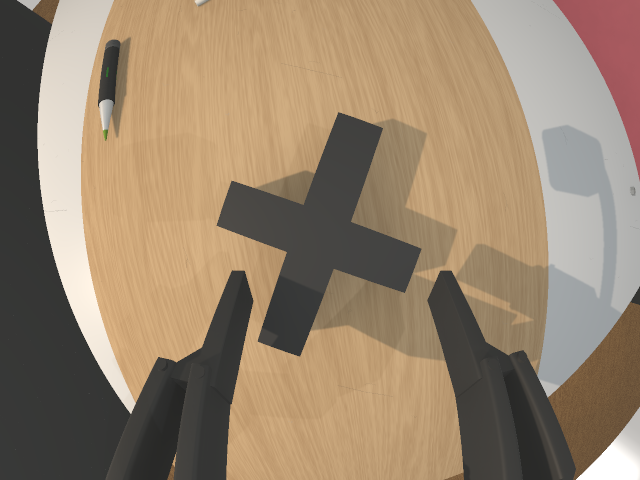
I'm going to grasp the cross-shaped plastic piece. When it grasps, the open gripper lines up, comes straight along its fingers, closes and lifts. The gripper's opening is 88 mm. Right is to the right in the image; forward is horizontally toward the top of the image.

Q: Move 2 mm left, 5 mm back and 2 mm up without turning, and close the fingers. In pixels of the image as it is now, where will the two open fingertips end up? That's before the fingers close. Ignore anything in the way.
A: (244, 298) and (430, 297)

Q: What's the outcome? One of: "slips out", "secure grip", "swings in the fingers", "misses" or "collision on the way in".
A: secure grip

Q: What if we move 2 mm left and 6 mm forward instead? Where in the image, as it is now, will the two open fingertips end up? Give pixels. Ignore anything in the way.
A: (244, 275) and (430, 275)

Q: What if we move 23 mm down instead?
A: (260, 277) and (417, 277)

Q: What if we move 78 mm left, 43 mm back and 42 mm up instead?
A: (91, 376) and (256, 422)
